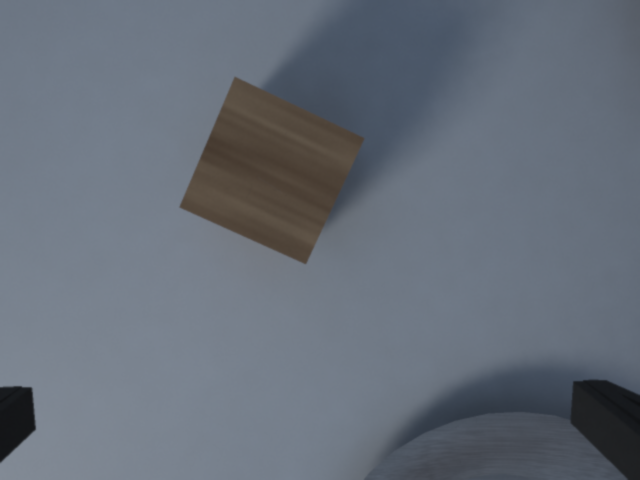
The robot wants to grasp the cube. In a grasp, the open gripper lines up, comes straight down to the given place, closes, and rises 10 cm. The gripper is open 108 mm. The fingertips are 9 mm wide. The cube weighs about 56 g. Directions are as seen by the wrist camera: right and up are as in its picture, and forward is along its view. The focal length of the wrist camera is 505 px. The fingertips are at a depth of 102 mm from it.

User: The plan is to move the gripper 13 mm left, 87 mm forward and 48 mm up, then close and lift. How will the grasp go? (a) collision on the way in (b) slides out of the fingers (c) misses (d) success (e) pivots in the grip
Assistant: d

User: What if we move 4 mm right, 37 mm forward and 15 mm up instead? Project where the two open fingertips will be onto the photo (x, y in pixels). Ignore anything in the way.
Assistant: (127, 309) and (520, 305)

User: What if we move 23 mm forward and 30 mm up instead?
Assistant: (88, 256) and (524, 252)
